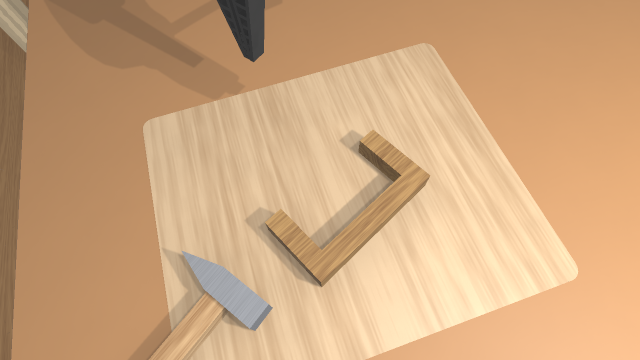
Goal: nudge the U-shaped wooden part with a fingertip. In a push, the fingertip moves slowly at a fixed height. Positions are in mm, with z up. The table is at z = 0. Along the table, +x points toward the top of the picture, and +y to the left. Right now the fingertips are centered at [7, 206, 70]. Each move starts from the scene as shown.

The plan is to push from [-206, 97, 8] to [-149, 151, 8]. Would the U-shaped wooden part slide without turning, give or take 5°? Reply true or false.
false

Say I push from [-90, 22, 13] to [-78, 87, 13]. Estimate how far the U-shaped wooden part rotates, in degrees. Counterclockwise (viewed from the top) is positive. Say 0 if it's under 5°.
16

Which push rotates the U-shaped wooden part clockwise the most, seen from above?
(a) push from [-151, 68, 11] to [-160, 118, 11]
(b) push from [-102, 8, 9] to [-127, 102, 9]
(a)
